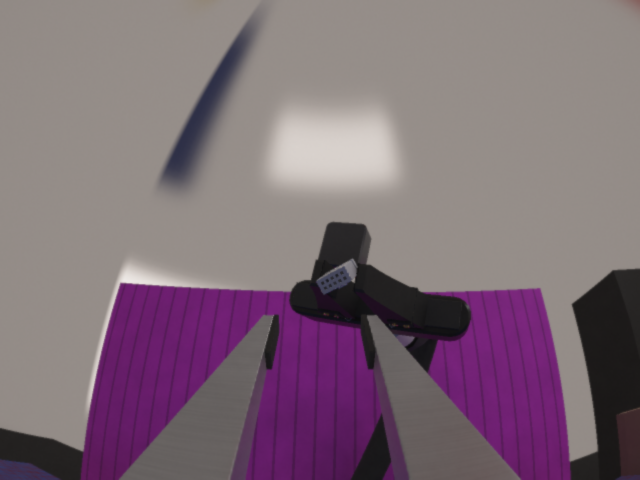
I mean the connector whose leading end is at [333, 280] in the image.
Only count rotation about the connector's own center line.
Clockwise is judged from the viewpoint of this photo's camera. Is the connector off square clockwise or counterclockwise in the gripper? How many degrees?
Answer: Counterclockwise, 32 degrees
